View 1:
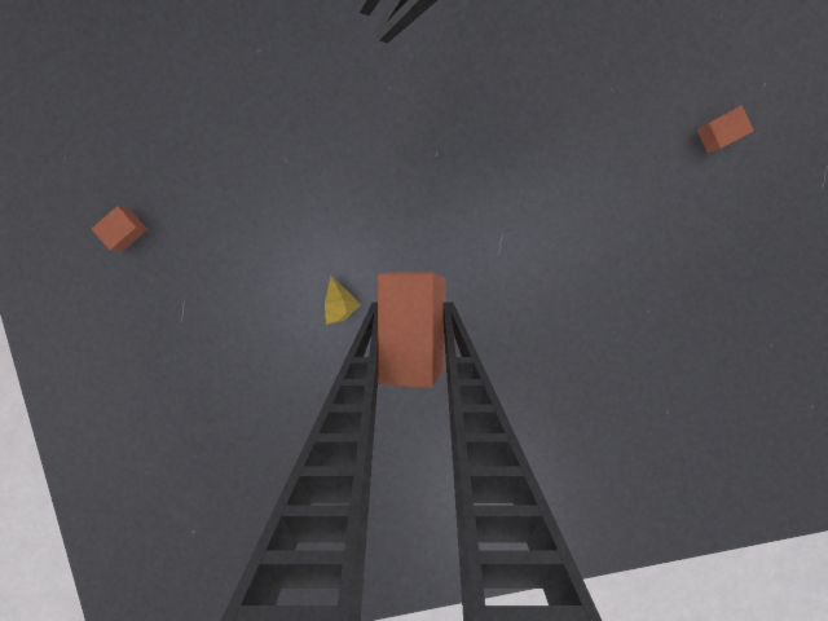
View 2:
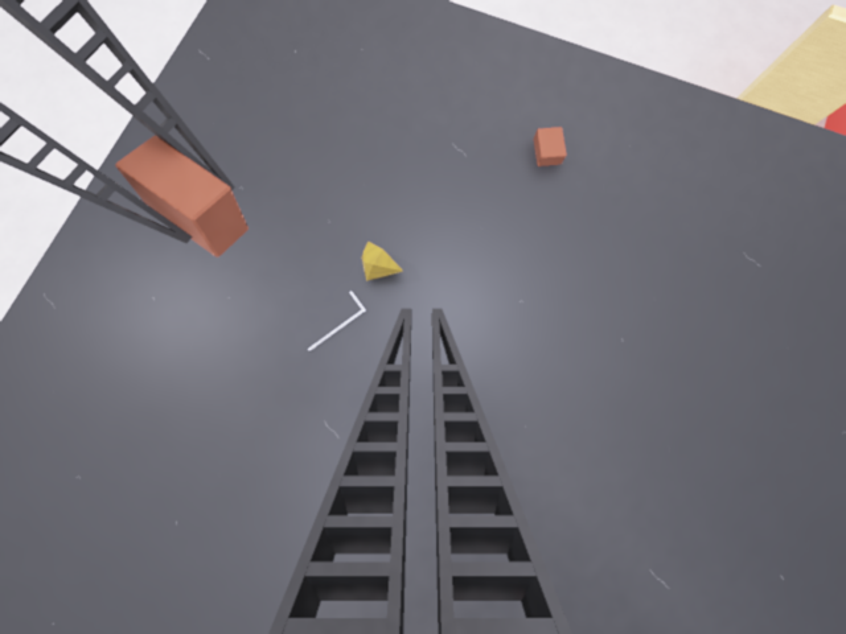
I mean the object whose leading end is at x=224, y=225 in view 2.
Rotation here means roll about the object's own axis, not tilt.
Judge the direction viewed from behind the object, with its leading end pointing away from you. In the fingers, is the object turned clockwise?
no

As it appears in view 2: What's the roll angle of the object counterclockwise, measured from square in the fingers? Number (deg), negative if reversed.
-13
